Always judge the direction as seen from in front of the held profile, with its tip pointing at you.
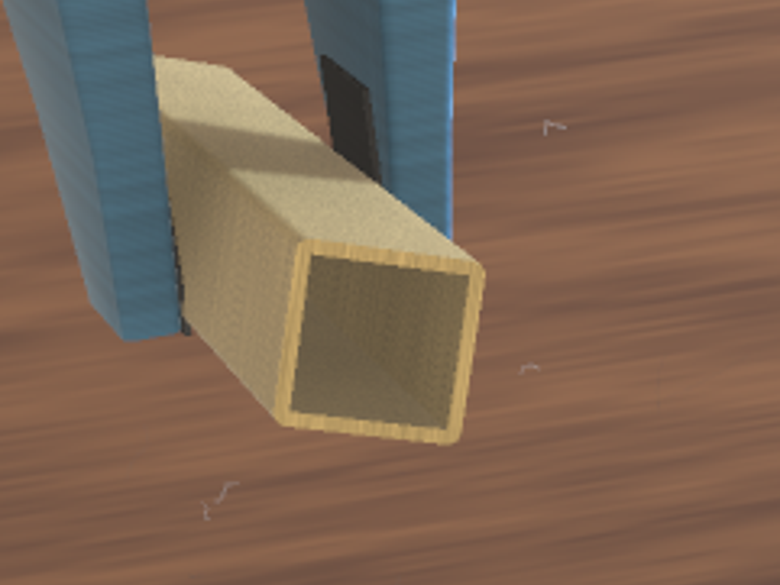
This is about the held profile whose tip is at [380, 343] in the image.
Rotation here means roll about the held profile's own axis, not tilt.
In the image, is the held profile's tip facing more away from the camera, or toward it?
Toward

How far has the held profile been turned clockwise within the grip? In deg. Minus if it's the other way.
17
